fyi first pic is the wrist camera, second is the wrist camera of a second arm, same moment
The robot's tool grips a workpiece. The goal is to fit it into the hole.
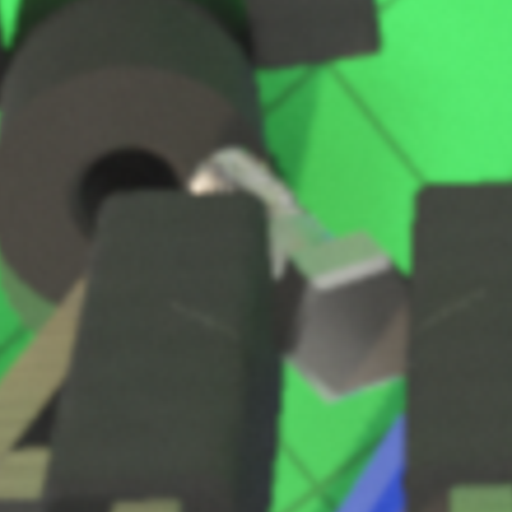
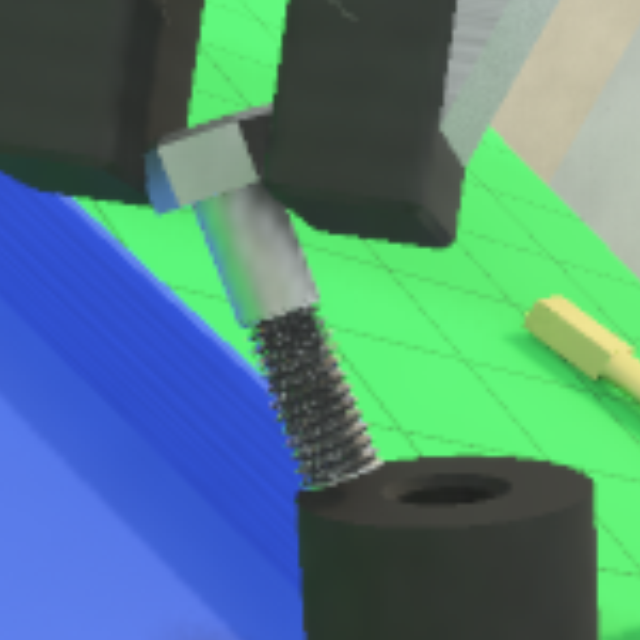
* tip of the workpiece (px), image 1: [227, 185]
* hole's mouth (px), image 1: [130, 197]
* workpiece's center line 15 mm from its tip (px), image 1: [319, 286]
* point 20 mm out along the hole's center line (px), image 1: [128, 350]
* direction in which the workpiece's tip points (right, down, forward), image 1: [-0.52, -0.32, 0.79]
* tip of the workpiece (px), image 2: [343, 477]
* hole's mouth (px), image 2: [446, 488]
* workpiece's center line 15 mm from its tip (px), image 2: [247, 228]
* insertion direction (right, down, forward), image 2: [0.00, 0.96, 0.27]
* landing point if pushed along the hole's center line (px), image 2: [344, 491]
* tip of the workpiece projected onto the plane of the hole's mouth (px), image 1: [227, 180]
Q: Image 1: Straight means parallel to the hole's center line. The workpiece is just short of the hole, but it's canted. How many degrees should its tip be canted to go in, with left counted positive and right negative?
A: -17.9°
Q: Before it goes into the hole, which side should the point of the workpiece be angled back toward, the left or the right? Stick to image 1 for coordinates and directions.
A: It should be angled back toward the right.
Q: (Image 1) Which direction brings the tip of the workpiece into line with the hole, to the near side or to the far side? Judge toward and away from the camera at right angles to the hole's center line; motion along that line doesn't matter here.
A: far side
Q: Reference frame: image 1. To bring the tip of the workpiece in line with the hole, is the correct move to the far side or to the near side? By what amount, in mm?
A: 0.8 mm to the far side
